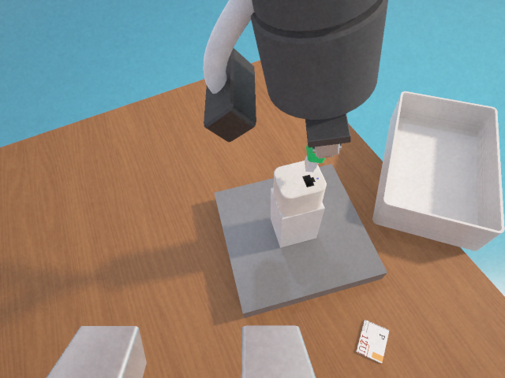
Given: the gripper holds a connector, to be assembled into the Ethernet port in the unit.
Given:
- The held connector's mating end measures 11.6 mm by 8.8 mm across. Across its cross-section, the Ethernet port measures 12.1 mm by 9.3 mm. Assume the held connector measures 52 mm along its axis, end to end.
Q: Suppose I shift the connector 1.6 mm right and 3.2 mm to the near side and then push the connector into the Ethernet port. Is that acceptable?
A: No. Tilt the connector's rear end 11 deg left and 5 deg to the near side, pivoting on its leading end. Roll it 16 deg counterclockwise, as seen from its rear end. Then make that move, and slide it straight in.
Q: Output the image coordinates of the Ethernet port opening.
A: (308, 180)
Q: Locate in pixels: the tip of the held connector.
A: (308, 166)
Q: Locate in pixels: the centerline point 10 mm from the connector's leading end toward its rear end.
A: (312, 158)
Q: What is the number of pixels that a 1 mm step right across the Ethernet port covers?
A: 1.2
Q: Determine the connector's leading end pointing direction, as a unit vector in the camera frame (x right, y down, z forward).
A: [-0.16, 0.57, 0.80]
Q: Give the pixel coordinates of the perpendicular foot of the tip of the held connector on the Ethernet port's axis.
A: (310, 169)
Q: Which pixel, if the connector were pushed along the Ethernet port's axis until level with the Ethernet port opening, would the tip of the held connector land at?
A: (306, 177)
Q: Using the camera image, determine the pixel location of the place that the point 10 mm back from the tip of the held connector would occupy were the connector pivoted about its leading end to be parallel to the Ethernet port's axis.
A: (309, 159)
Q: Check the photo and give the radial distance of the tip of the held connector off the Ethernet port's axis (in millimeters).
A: 3.5 mm
